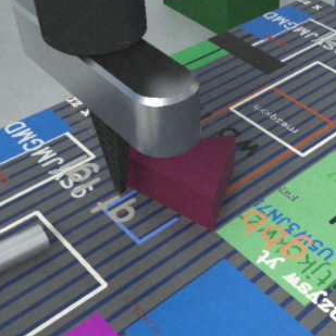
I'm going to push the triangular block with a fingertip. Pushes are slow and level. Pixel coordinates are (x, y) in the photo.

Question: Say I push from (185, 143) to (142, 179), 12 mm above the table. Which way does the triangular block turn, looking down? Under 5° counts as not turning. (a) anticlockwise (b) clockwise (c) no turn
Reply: a
